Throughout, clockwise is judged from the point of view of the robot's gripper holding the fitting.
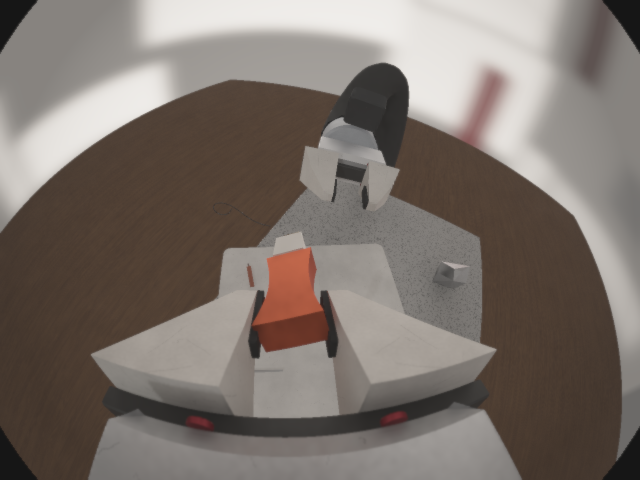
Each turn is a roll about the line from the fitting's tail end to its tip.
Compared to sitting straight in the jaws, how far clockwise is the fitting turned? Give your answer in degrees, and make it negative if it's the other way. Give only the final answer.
-16

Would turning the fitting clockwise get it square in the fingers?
Yes
